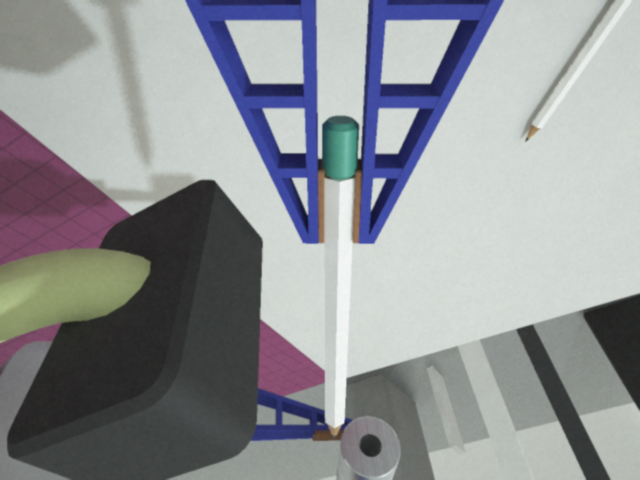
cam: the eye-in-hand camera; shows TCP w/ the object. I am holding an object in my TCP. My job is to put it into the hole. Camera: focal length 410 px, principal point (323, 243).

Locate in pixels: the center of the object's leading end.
(334, 437)
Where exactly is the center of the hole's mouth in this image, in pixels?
(370, 445)
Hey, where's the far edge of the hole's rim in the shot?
(372, 434)
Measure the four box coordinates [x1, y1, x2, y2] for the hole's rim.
[359, 434, 381, 457]
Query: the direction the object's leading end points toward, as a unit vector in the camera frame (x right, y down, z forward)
[0.00, 0.81, 0.59]
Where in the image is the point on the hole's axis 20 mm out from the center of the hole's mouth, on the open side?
(377, 418)
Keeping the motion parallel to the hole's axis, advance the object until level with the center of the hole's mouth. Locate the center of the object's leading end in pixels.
(333, 441)
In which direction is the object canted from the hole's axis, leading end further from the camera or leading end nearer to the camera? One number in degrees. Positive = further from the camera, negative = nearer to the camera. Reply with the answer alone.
-4
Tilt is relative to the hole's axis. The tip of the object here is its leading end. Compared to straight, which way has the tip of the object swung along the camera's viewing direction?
Toward the camera
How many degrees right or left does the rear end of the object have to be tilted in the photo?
3° right.
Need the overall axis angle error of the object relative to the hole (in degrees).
5°
